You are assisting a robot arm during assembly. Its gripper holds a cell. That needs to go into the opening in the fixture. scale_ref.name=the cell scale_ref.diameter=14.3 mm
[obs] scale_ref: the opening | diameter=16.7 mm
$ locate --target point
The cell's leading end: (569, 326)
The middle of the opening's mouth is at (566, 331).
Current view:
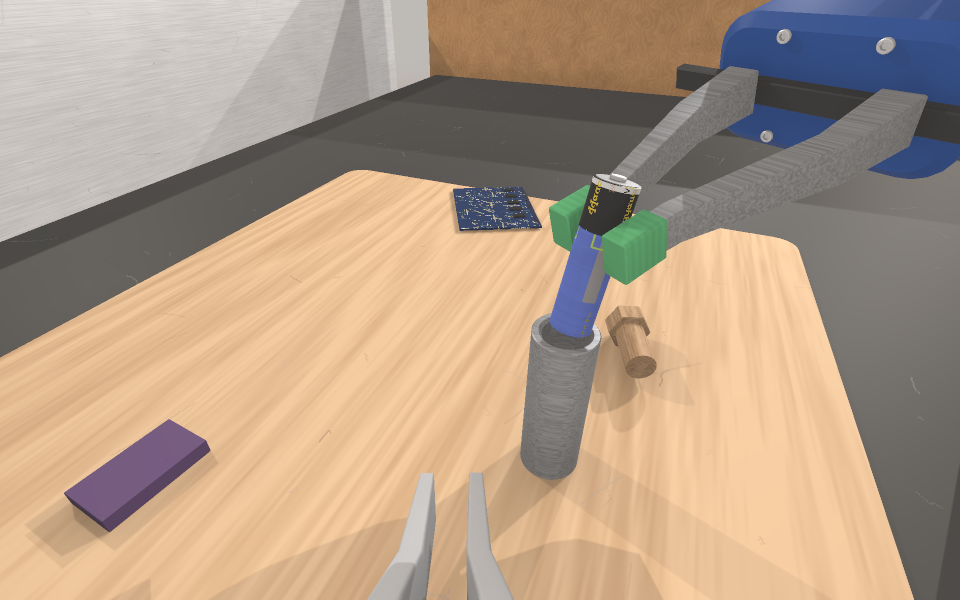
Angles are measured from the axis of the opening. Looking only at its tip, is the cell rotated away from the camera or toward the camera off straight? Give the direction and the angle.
Toward the camera, 10°
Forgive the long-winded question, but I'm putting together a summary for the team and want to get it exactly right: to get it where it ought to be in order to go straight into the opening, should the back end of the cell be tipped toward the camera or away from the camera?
Toward
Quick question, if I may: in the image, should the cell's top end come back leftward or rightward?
It should come back 9° leftward.
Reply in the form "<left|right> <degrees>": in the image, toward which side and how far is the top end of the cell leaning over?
right 9
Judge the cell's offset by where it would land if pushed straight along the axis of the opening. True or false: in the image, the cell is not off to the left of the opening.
True
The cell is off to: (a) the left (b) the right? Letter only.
b
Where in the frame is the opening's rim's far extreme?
(568, 317)
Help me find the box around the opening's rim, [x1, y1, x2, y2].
[541, 317, 590, 347]
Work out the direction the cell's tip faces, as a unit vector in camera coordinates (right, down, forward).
[-0.21, 0.88, 0.43]
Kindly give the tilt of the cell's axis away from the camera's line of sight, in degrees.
64°
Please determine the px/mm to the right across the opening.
3.0
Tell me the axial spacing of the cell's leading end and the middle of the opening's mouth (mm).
2.8 mm
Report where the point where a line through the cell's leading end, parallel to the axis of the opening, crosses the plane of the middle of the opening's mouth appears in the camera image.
(568, 333)
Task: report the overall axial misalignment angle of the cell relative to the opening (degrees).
13°
